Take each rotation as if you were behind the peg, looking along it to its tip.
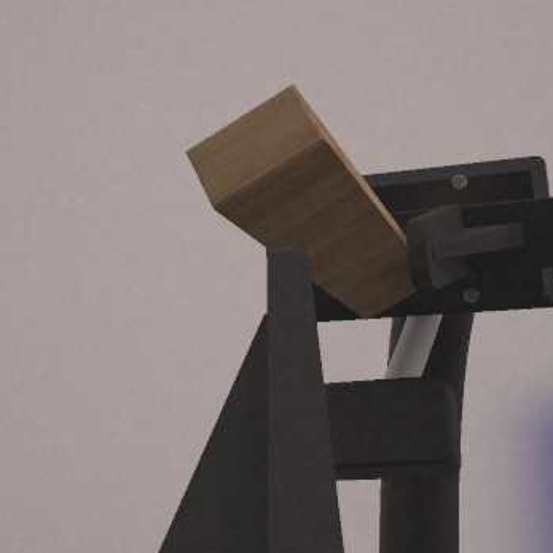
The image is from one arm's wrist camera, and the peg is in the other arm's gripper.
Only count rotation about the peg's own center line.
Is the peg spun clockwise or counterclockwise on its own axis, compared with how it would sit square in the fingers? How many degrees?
26° clockwise
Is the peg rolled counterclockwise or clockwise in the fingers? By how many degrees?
26° clockwise
